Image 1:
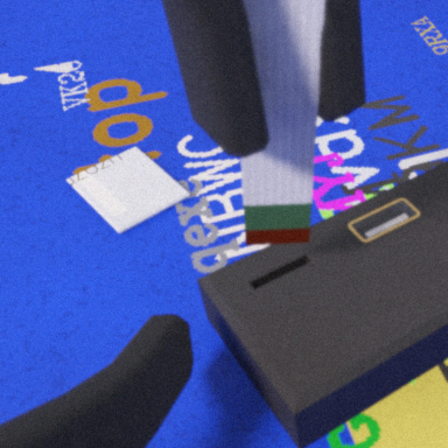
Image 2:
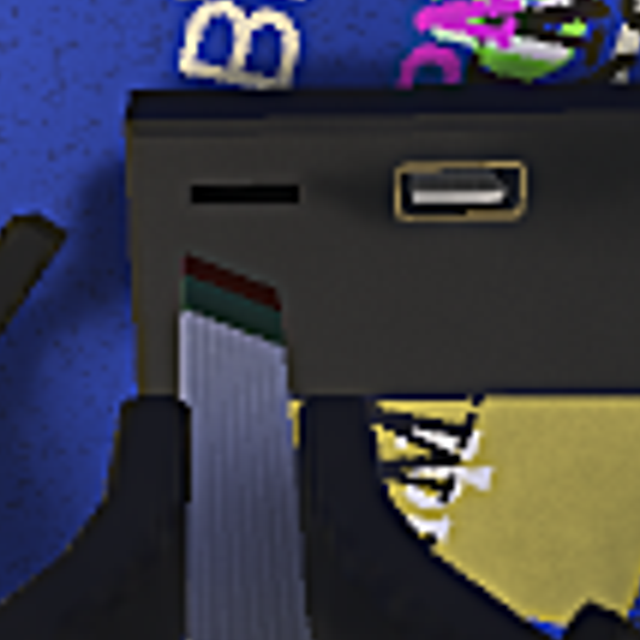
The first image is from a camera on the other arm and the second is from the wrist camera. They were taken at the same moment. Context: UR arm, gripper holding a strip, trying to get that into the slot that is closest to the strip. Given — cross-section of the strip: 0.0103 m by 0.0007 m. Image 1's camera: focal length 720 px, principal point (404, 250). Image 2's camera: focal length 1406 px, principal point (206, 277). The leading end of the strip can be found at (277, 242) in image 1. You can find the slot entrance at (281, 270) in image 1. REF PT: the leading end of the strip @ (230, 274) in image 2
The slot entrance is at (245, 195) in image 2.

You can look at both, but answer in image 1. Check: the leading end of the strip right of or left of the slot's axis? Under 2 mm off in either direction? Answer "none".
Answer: none
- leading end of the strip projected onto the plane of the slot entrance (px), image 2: (229, 231)
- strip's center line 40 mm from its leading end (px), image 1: (278, 42)
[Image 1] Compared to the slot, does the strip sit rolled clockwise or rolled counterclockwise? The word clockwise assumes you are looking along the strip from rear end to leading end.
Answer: clockwise
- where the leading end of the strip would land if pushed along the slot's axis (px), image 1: (284, 289)
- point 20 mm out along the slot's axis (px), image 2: (249, 267)
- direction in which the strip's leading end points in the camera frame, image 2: [-0.02, -0.54, 0.84]
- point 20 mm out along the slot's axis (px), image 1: (269, 187)
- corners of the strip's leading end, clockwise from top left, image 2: (185, 253), (278, 289), (275, 294), (182, 258)
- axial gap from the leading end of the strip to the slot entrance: 11.8 mm
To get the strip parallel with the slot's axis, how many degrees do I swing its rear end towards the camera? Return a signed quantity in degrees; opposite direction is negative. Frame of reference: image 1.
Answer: -8
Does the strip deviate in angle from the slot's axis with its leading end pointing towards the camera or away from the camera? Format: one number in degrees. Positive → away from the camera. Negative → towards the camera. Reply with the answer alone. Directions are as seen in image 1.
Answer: 8
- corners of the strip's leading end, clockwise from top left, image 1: (245, 242), (309, 239), (309, 242), (245, 245)
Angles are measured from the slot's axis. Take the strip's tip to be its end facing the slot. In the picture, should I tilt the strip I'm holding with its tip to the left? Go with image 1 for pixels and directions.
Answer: No
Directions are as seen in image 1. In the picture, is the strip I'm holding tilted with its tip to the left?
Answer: Yes
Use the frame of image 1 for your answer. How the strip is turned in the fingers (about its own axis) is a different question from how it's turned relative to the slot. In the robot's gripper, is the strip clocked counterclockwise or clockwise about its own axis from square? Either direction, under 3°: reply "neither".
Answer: clockwise
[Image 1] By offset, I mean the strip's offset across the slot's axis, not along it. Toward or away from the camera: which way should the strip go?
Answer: Away from the camera
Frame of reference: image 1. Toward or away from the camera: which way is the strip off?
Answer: Toward the camera
